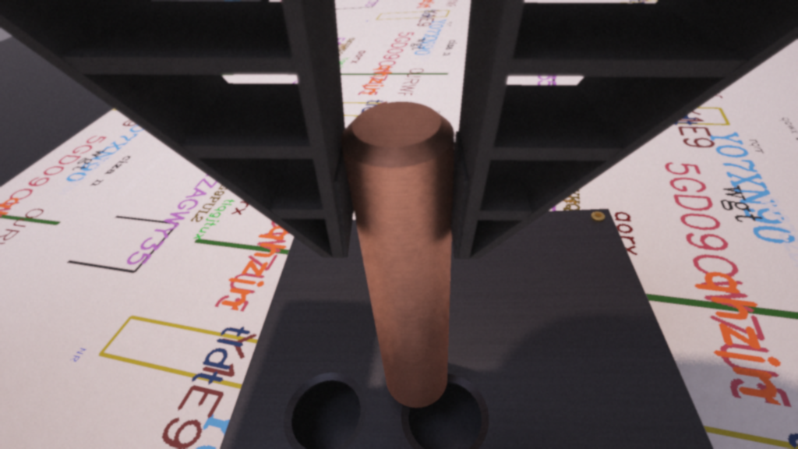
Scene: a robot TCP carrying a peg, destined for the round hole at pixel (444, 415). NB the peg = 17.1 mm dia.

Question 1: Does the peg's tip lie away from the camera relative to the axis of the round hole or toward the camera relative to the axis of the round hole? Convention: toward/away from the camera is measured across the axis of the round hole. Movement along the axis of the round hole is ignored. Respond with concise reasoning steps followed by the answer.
Leading end at (416, 379), round hole at (444, 415)
Gap along the axis ≈ 1.9 mm
Pushed straight in, it lands at (417, 383)
Its miss has a component of 36.0 px away from the camera
Scale that way ≈ 3.61 px/mm
Offset = 36.0 / 3.61 = 10.0 mm
Answer: away

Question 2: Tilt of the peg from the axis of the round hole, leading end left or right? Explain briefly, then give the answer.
Leading end at (416, 379)
50 mm back along its center line: (407, 262)
If it were straight, that would be at (393, 264)
The difference has a component of 14.3 px right
At about 5.02 px/mm, that's 14.3 / 5.02 = 2.8 mm
Its top leans asin(2.8 / 50) = 3° that way, so its leading end points left
Answer: left

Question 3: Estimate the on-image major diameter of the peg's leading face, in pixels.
46 px

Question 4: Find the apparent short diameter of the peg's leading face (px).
44 px

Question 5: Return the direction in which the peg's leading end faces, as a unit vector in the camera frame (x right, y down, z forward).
[0.07, 0.72, 0.69]
